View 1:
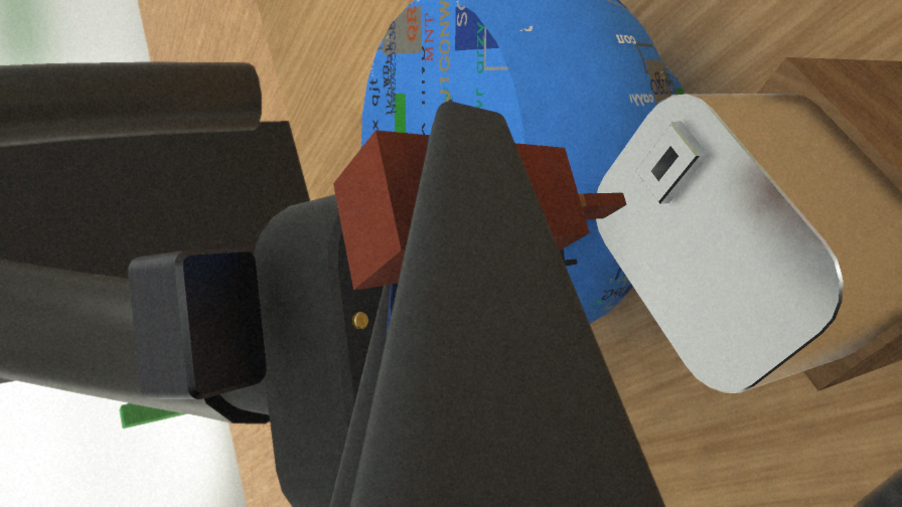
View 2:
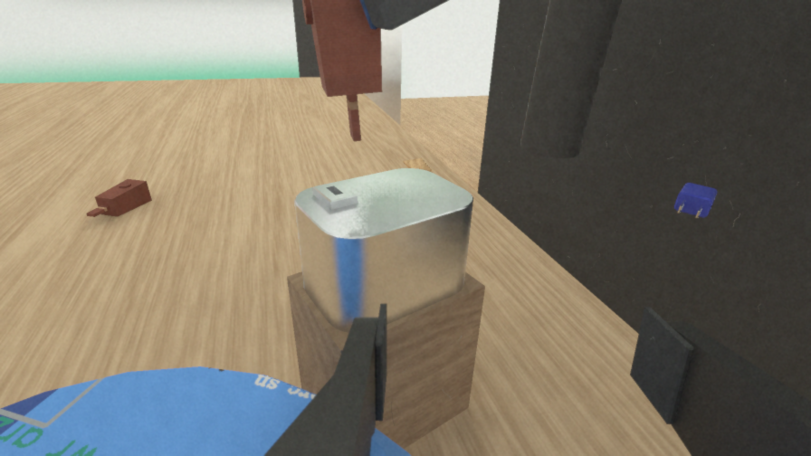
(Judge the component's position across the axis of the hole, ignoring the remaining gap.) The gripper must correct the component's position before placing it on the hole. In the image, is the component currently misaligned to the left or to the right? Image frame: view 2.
To the right

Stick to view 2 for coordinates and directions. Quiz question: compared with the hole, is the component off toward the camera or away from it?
Away from it

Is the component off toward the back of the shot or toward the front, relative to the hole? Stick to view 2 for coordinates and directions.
Toward the back

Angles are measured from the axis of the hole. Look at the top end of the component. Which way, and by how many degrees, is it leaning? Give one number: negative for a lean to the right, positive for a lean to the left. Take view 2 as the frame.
+3.7°
